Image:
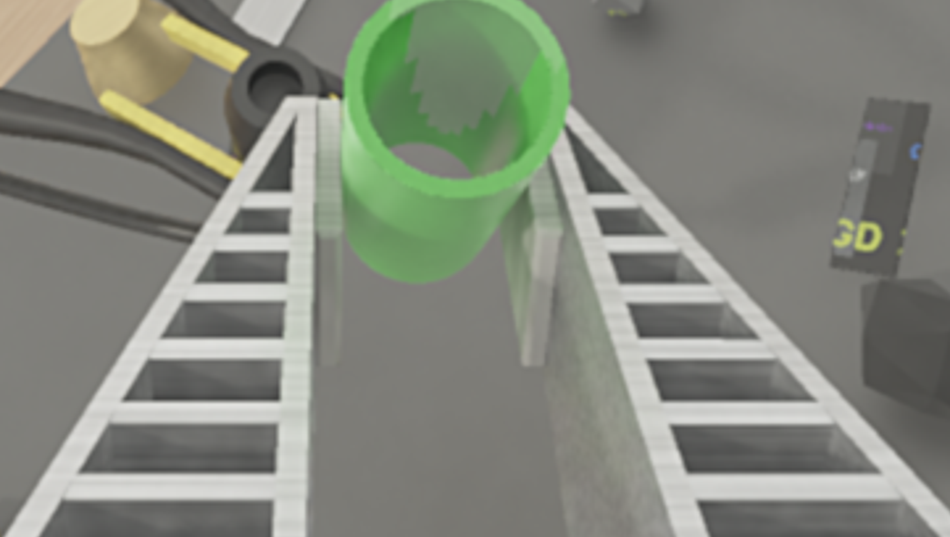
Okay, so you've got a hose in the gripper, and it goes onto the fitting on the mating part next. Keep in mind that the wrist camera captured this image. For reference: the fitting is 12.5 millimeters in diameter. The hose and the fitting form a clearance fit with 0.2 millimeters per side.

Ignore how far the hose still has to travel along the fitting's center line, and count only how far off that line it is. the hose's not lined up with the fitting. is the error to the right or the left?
to the right

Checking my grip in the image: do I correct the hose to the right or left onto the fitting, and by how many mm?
Left, 15 mm

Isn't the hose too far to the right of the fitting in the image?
Yes

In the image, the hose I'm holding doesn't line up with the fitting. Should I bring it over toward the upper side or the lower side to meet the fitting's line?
upper
